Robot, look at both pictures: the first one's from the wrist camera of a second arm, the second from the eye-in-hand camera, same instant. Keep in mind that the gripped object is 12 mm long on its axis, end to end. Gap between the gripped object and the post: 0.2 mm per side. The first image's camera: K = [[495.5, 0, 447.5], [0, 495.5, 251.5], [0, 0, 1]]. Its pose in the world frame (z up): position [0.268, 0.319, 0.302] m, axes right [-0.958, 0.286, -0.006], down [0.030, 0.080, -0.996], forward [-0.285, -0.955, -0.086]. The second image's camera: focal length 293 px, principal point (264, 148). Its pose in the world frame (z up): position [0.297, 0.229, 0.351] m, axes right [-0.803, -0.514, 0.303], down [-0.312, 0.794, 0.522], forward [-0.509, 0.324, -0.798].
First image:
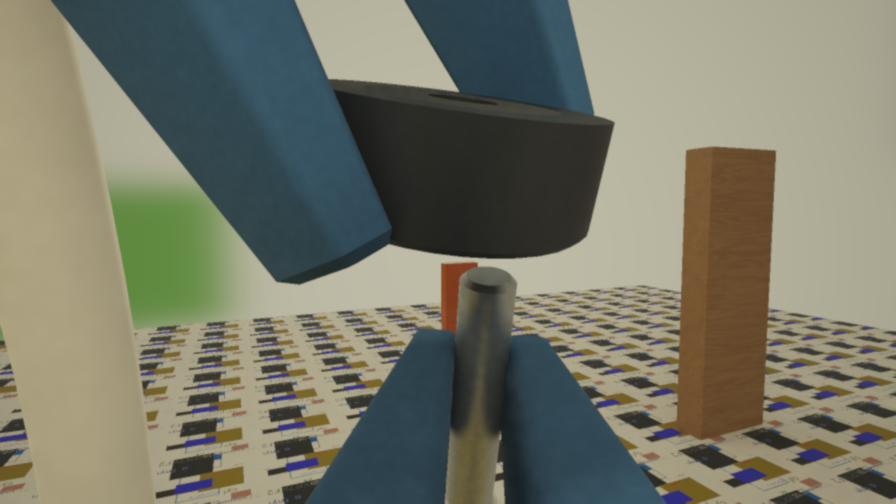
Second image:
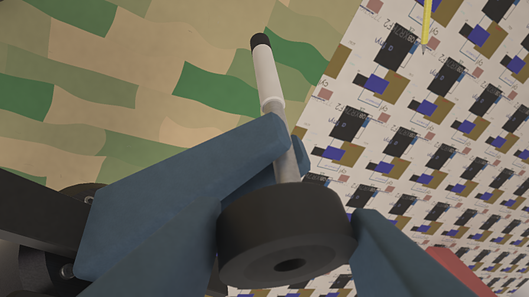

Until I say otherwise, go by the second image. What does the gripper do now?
Swing the gripped object's back end 4 degrees to the left and 3 degrees nearer to the camera, pivoting on its leading end. Move the gripped object 4.4 mm to the right and 3.9 mm further from the camera. Then push it straight on.
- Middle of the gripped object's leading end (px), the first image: (448, 209)
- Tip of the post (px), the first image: (488, 275)
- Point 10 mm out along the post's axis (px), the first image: (495, 198)
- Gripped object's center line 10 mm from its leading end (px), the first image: (460, 120)
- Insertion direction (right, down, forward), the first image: [-0.05, 0.93, 0.38]
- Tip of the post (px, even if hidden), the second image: (291, 192)
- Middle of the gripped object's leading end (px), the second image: (278, 216)
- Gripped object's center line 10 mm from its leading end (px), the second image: (287, 255)
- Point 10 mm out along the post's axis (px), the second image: (297, 224)
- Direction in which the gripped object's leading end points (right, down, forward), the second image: [-0.18, -0.75, 0.64]
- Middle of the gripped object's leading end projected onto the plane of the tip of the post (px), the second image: (273, 187)
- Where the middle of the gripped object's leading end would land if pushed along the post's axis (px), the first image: (444, 279)
